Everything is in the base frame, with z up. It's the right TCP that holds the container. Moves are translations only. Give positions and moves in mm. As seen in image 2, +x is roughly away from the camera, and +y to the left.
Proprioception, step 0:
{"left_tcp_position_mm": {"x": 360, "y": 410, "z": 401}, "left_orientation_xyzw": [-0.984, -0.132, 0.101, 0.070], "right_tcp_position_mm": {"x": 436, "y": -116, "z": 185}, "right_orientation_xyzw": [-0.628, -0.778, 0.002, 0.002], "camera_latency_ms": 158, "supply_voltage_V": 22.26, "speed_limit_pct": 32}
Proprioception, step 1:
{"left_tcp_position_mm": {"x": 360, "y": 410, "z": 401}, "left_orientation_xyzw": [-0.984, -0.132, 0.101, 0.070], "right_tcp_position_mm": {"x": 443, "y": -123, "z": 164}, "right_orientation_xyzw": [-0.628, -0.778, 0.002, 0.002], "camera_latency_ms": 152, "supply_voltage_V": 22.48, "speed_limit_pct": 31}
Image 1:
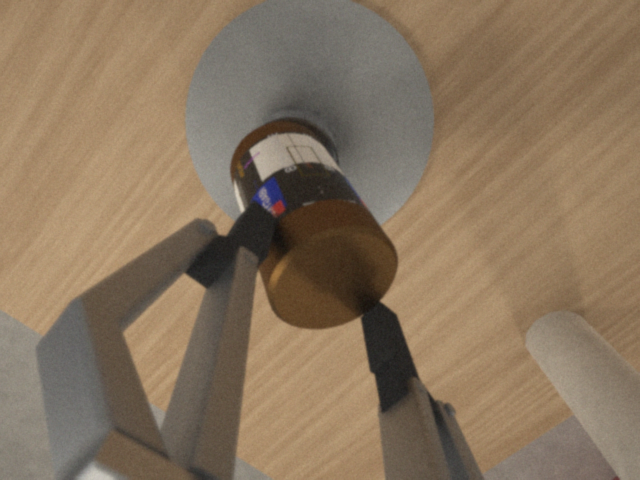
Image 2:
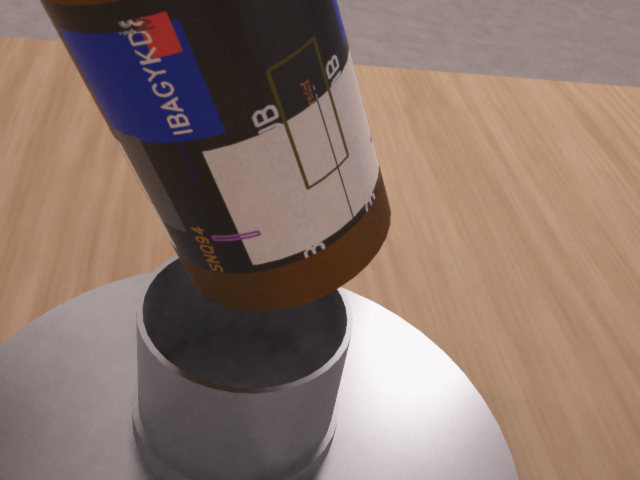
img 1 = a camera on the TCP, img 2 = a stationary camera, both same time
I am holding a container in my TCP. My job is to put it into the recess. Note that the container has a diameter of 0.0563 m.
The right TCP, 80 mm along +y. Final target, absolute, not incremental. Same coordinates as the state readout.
{"x": 443, "y": -43, "z": 164}

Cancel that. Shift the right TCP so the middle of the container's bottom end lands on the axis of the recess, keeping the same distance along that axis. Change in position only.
{"x": -1, "y": 9, "z": 0}
